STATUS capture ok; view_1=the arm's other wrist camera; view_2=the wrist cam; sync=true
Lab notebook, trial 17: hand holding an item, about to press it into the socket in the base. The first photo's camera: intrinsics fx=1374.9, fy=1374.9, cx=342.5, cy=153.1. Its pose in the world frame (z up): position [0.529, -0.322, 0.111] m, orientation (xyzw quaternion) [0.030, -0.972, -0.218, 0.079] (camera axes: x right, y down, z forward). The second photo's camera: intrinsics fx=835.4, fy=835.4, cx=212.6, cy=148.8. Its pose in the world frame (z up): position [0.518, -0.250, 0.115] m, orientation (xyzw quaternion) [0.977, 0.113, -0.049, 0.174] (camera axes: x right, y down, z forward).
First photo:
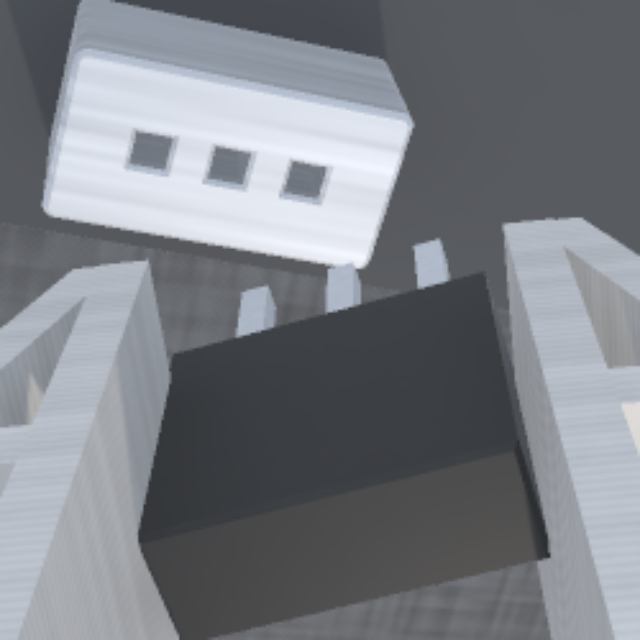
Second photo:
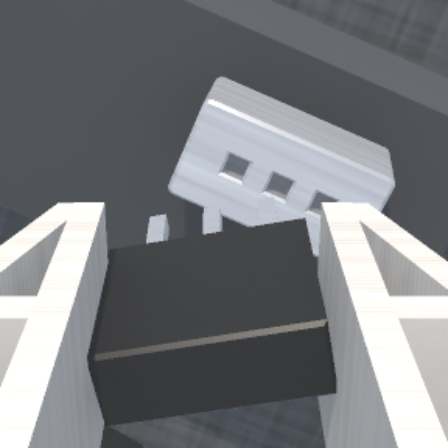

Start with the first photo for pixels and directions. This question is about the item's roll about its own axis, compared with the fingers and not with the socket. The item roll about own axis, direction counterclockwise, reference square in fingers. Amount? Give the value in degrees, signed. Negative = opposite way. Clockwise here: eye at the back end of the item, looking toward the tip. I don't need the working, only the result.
+10

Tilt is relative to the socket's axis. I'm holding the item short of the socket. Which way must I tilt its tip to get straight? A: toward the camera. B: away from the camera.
A

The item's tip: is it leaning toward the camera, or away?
away
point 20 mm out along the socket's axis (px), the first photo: (256, 340)
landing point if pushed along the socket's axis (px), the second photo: (228, 167)
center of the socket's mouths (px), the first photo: (229, 167)
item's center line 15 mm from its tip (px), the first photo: (344, 428)
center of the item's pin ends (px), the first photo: (344, 277)
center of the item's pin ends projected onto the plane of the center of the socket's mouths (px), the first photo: (317, 180)

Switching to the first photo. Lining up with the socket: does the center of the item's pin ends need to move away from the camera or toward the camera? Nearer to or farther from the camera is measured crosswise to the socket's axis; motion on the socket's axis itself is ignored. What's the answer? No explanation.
toward

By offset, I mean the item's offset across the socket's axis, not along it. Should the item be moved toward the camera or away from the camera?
toward the camera
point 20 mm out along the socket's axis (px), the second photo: (264, 275)
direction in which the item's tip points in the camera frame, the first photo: [0.00, -0.39, 0.92]
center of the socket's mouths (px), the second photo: (279, 187)
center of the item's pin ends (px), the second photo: (213, 213)

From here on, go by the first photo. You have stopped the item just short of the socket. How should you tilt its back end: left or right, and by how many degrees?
Right, 8°

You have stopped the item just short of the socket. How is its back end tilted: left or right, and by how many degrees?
Left, 8°
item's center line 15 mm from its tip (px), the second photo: (213, 304)
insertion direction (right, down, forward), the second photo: [0.14, -0.33, 0.93]

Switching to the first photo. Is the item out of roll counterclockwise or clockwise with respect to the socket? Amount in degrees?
32° counterclockwise

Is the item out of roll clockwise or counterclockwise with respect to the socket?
counterclockwise
